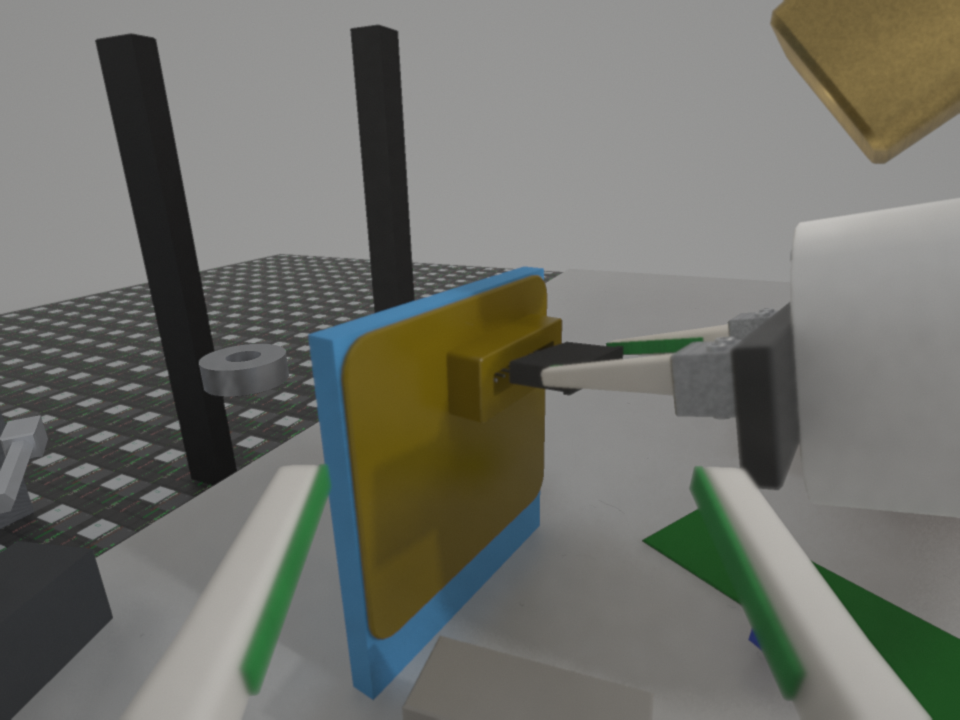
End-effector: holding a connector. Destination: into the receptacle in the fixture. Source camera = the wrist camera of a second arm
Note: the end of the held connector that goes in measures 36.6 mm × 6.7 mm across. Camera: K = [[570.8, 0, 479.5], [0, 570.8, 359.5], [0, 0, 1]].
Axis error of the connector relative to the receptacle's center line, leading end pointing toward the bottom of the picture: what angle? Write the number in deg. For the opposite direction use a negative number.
3.1
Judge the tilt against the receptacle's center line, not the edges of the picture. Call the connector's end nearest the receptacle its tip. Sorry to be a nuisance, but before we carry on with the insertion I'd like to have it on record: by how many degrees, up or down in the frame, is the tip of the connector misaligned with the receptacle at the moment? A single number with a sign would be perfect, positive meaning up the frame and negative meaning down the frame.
-3.1°
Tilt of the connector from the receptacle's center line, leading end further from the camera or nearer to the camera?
Further
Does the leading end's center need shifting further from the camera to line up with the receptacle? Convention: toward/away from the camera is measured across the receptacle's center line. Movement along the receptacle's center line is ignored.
No
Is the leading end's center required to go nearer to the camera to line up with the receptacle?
Yes
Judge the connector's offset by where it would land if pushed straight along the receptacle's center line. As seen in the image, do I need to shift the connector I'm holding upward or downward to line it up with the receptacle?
downward
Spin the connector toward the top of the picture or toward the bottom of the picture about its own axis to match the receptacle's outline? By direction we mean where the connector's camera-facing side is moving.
Down
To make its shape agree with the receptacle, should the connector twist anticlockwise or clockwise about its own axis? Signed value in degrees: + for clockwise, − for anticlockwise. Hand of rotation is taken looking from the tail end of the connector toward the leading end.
-6.1
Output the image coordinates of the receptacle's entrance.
(526, 366)
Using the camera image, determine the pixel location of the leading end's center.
(540, 360)
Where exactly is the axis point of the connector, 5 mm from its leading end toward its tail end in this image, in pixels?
(554, 362)
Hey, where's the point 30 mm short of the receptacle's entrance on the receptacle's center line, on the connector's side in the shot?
(617, 385)
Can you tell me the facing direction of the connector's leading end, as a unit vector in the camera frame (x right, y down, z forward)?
[-0.82, -0.12, 0.56]
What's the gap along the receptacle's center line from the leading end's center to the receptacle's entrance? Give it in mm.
3 mm
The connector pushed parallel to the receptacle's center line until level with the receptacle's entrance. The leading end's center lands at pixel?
(531, 359)
